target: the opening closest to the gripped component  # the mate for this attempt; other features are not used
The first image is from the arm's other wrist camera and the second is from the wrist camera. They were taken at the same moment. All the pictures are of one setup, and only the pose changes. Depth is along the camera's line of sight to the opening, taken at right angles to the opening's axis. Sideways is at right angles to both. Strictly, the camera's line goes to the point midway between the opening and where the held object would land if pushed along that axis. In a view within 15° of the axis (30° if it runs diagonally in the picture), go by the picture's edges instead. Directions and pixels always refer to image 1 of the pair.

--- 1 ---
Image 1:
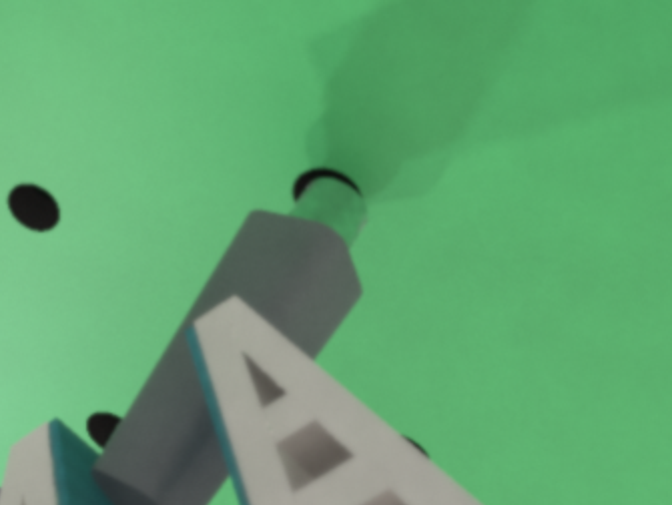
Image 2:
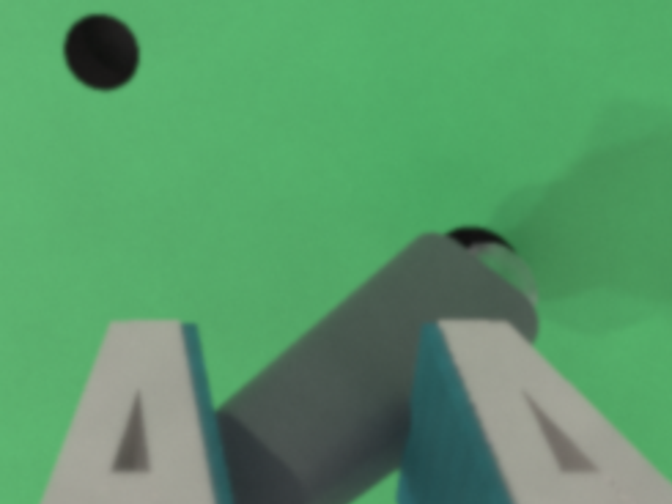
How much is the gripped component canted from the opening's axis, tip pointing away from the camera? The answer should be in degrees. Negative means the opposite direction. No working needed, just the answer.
-16

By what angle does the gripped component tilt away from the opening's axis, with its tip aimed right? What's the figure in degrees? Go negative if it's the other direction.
15

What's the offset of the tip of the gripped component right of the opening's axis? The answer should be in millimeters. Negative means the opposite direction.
1.3

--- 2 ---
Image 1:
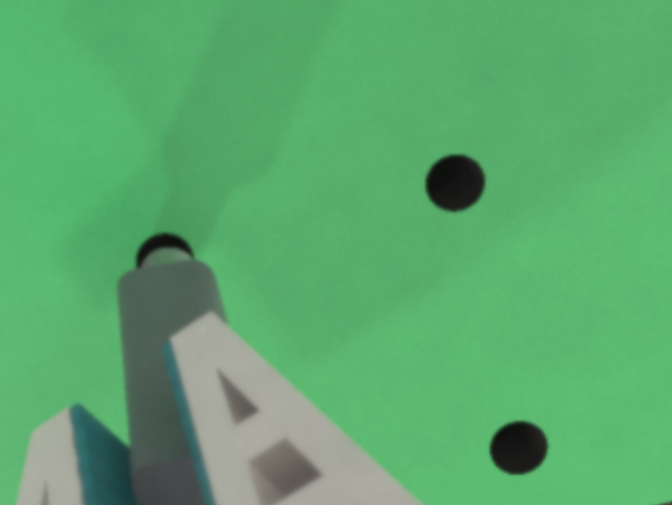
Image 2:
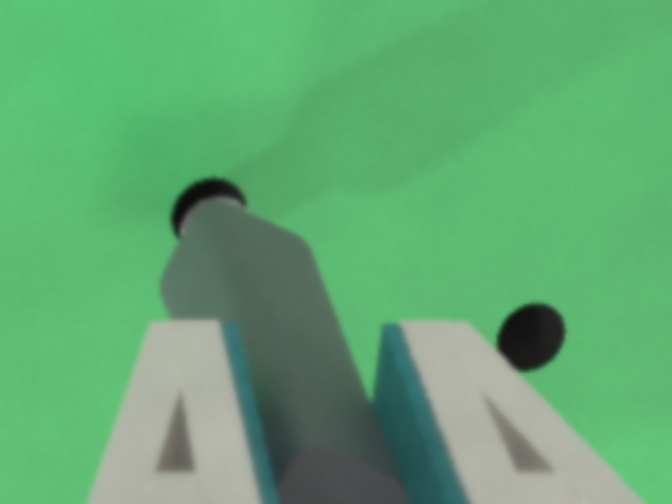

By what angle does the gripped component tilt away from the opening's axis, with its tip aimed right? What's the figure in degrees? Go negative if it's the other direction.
10

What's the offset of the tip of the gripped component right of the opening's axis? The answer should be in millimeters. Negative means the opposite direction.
-0.1

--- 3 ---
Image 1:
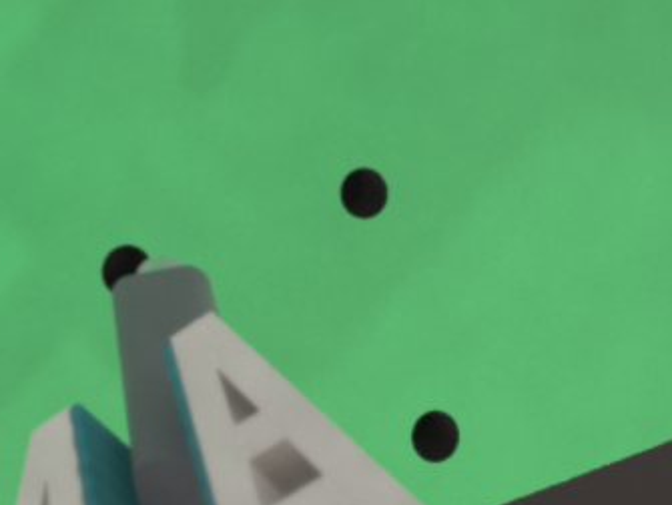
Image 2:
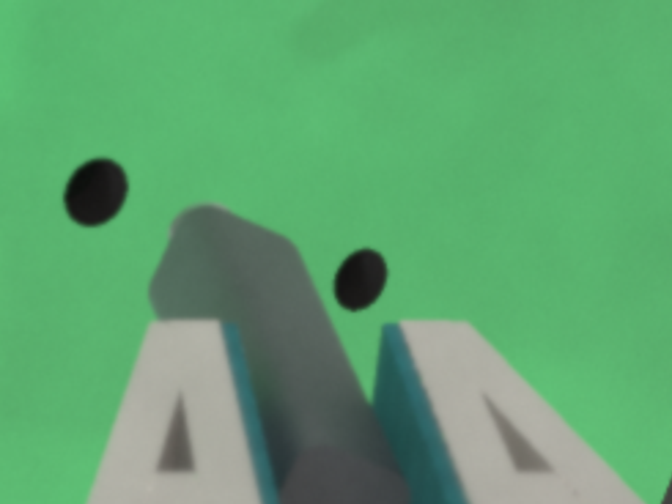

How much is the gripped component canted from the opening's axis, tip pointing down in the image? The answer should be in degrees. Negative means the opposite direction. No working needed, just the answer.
-11

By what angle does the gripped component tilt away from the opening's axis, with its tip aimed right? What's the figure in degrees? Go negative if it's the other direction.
16

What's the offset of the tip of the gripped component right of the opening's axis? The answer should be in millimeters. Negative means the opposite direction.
-1.3

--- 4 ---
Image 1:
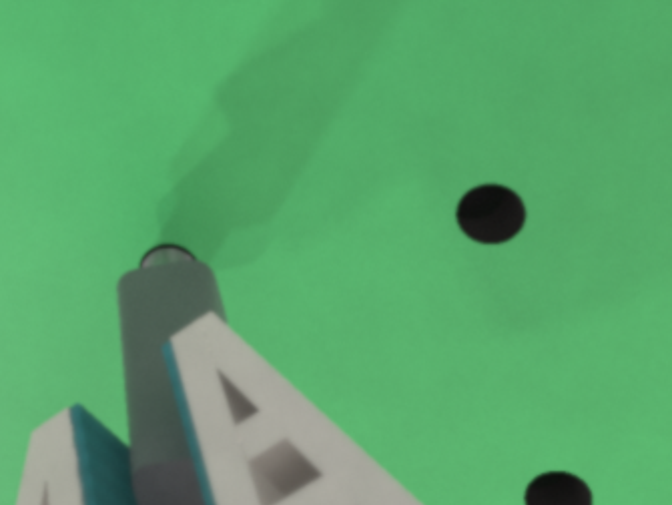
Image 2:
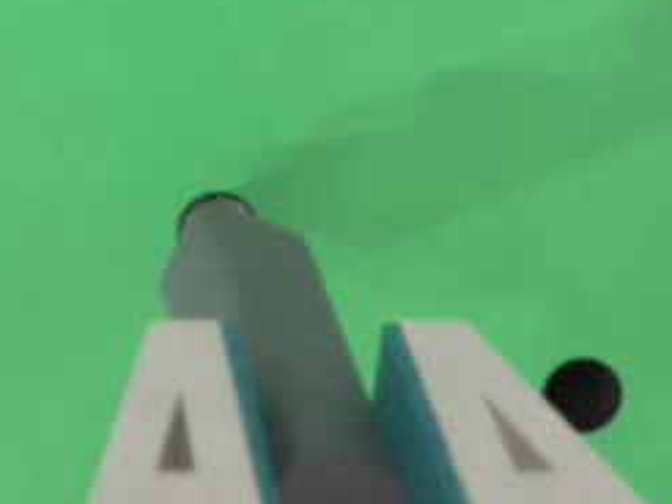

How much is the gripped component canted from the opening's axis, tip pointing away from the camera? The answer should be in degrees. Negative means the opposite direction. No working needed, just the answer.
0

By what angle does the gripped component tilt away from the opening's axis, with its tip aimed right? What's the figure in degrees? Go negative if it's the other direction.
0

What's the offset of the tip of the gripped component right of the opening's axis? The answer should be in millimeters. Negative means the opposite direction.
0.0

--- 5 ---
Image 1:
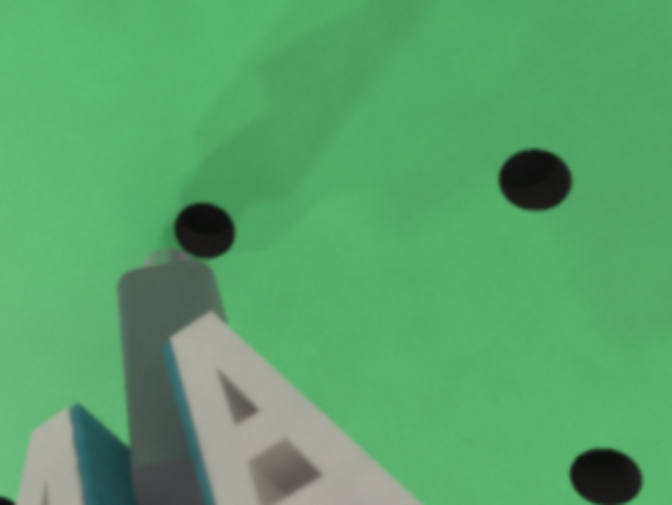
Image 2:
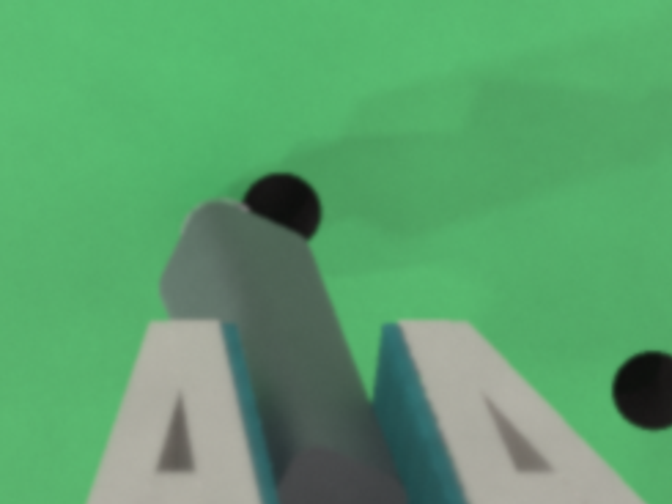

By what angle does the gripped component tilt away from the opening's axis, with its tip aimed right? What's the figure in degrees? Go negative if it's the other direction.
-5

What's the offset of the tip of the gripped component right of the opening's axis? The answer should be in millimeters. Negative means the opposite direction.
-3.6

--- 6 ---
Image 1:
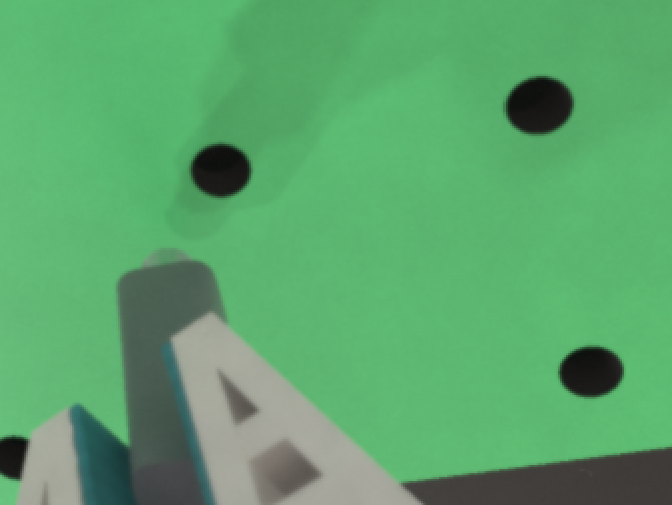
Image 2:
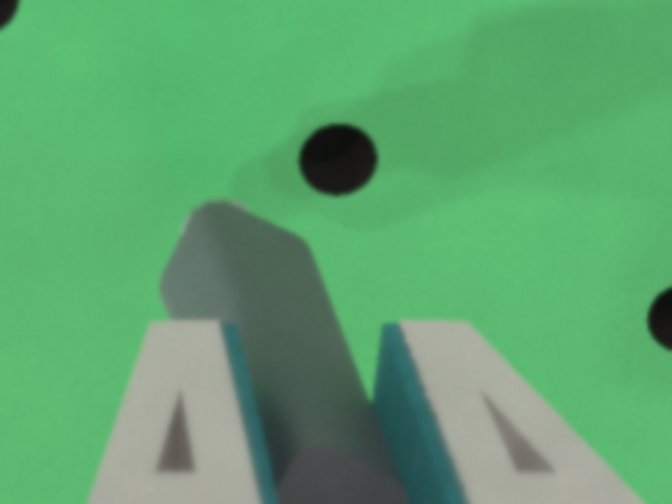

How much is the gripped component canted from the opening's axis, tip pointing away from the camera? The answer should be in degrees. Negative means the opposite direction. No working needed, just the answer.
5

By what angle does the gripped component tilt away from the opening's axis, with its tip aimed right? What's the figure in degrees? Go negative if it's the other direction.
1

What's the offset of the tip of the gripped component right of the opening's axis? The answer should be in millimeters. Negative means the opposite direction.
-8.2
